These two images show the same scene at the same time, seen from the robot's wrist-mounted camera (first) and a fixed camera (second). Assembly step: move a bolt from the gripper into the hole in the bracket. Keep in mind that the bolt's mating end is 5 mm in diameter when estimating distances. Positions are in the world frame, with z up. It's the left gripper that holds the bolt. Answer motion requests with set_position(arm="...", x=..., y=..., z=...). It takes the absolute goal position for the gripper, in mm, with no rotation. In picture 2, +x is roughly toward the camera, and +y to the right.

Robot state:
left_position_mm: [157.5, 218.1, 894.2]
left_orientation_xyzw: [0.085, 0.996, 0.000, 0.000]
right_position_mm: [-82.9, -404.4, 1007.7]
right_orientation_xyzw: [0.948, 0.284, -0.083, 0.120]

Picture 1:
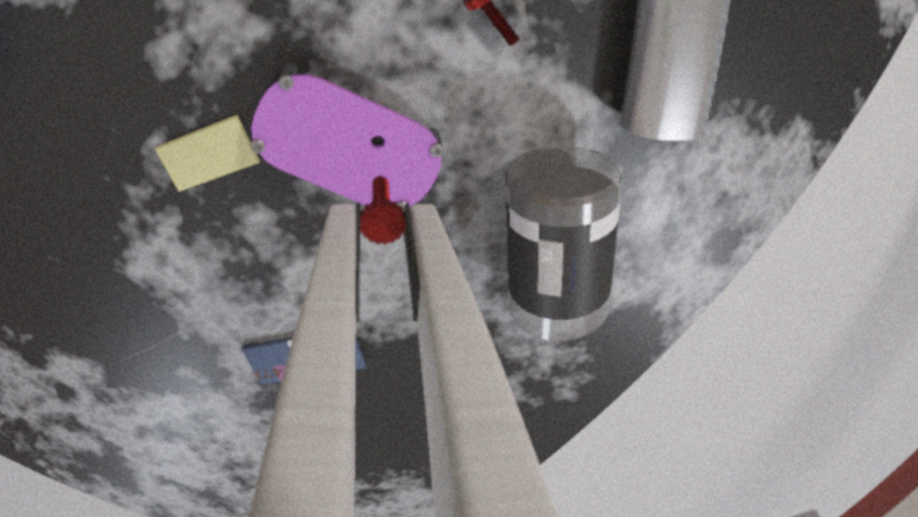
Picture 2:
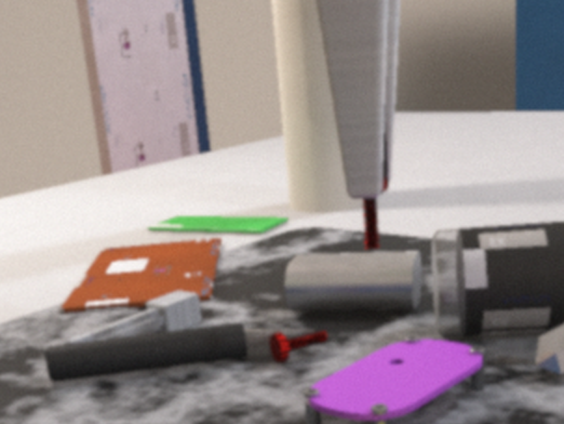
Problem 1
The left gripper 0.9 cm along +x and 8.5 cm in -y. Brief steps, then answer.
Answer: Now at [157.5, 218.1, 894.2]
Move by [9.0, -85.0, 0.0]
x: 157.5 + 9.0 = 166.5
y: 218.1 - 85.0 = 133.1
z: 894.2 + 0.0 = 894.2
Answer: set_position(arm="left", x=166.5, y=133.1, z=894.2)
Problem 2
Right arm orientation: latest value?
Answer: [0.948, 0.284, -0.083, 0.120]
